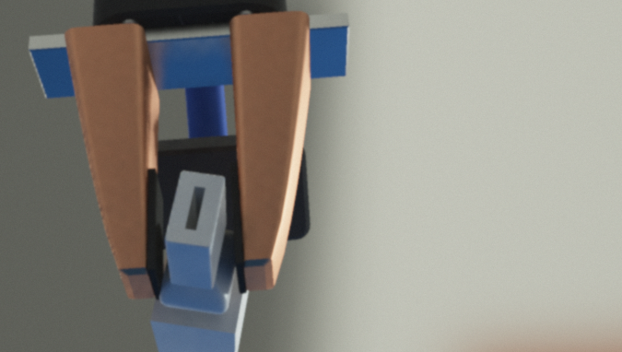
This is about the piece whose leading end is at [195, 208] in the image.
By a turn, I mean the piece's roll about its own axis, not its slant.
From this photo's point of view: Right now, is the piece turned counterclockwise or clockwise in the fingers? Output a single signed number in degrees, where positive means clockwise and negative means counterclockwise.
12
